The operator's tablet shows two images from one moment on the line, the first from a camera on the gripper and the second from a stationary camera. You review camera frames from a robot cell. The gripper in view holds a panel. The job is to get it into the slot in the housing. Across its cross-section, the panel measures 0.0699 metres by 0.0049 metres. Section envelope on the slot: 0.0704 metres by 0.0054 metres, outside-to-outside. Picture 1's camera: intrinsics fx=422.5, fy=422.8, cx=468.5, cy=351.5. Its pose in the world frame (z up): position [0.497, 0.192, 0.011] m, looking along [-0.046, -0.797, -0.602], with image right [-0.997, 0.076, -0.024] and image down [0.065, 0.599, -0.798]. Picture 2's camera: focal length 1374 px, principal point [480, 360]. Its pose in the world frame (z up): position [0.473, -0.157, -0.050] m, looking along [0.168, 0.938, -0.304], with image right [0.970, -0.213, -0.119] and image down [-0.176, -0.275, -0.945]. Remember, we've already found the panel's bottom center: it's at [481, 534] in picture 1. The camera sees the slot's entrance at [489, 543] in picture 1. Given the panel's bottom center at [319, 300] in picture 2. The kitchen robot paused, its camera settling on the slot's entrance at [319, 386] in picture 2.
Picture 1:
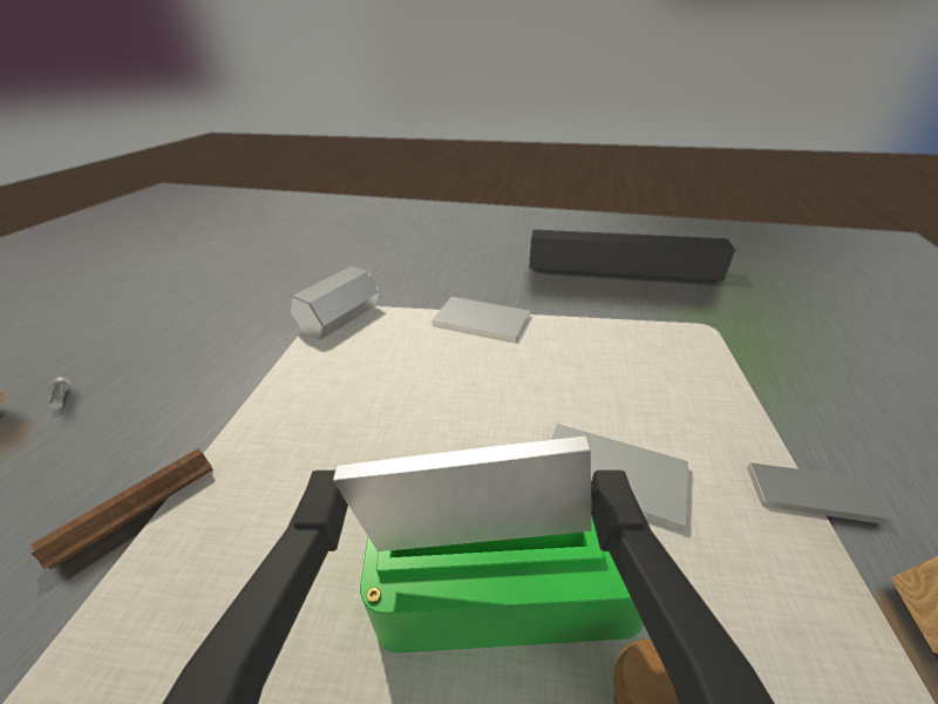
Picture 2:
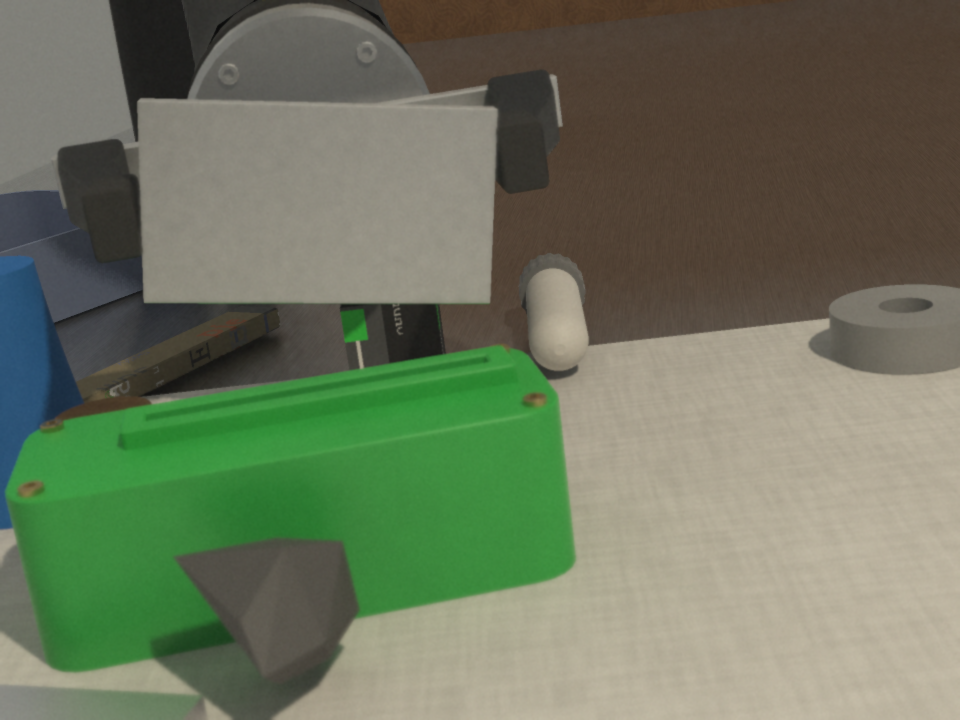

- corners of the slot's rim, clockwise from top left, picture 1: [392, 542], [583, 531], [587, 545], [390, 556]
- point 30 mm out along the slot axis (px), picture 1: [489, 494]
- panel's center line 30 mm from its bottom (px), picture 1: [464, 480]
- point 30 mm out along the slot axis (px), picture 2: [296, 244]
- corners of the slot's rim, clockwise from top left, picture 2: [146, 411], [484, 353], [489, 361], [144, 420]
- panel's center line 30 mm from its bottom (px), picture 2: [320, 154]
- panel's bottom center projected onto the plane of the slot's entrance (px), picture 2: [331, 375]
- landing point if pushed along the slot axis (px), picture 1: [481, 559]
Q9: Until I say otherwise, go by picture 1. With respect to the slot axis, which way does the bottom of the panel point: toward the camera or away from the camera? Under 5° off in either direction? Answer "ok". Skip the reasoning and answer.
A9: ok
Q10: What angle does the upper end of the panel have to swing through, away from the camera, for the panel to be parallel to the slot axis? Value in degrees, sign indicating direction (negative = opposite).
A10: 1
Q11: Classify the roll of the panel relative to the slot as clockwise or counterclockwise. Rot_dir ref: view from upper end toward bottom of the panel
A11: clockwise
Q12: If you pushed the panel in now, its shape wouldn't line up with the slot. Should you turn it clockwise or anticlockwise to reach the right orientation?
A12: Turn it anticlockwise.
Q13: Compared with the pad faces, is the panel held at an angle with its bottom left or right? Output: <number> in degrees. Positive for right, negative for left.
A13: 10
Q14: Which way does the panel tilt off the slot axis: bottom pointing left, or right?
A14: right
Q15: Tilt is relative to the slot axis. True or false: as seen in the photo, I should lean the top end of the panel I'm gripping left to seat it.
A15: False
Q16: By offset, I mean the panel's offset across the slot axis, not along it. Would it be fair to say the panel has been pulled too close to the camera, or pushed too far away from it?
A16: pulled
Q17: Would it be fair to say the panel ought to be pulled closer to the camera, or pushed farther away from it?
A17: pushed
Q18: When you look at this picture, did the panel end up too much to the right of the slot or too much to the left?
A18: left
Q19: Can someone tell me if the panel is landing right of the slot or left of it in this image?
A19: It's landing left of it.
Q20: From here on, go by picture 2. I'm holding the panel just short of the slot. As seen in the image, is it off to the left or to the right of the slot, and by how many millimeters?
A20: To the right, 3 mm
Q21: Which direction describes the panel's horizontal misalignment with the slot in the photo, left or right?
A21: Right
